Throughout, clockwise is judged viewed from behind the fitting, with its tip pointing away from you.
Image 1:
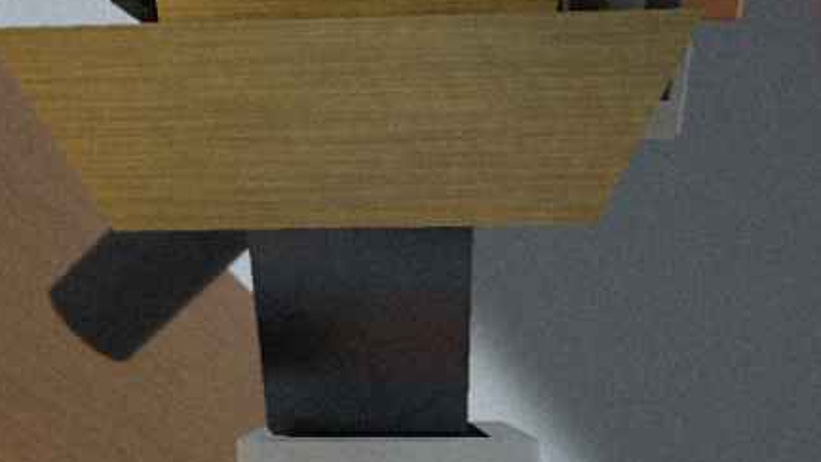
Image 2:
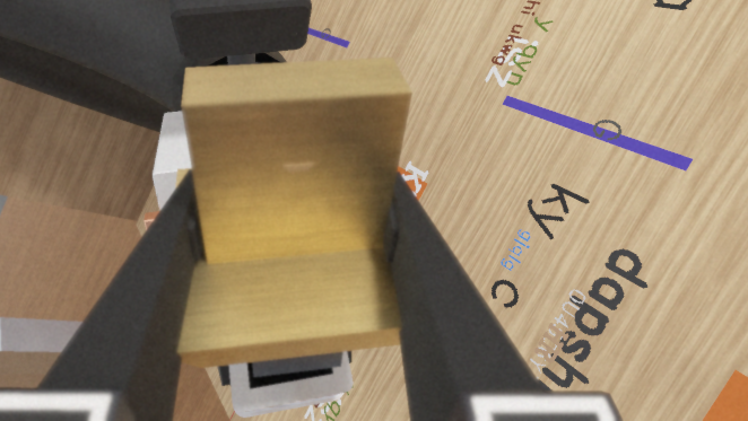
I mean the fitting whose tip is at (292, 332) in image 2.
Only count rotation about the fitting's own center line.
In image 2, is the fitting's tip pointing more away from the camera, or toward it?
away

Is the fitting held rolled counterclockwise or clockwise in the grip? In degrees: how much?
counterclockwise, 7°
